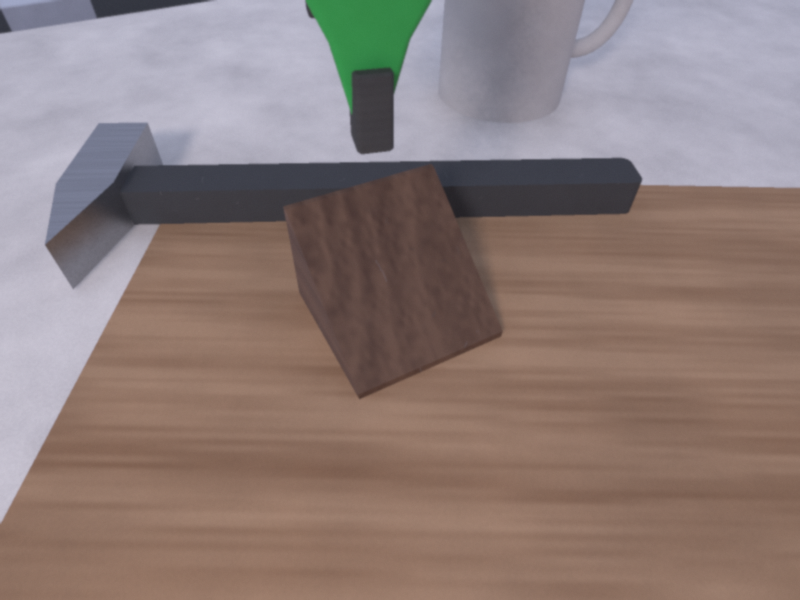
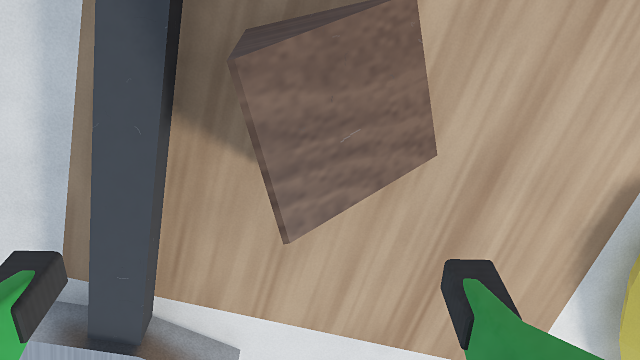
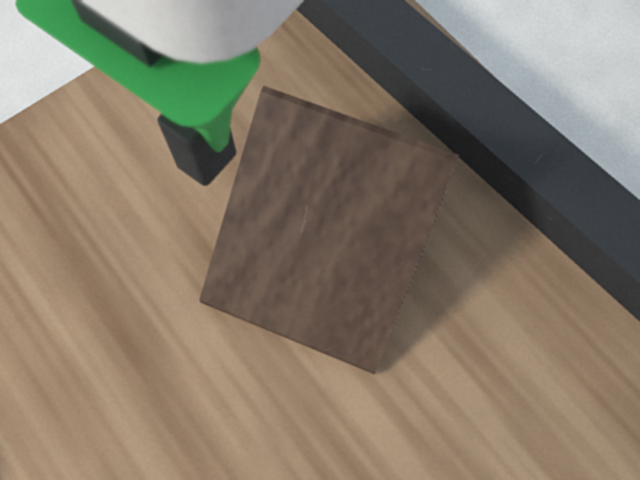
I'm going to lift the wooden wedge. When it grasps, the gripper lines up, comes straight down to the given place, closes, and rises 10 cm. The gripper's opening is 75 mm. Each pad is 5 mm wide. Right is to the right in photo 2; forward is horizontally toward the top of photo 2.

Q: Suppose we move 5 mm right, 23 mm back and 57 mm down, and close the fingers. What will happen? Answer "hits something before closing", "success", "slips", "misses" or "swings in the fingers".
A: slips

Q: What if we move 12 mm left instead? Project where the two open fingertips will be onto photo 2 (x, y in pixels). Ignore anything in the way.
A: (3, 267) and (381, 274)

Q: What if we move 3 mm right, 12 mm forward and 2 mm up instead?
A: (60, 217) and (464, 226)

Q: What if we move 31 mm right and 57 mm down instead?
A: (254, 149) and (502, 155)

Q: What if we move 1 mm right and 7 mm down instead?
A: (84, 247) and (439, 254)
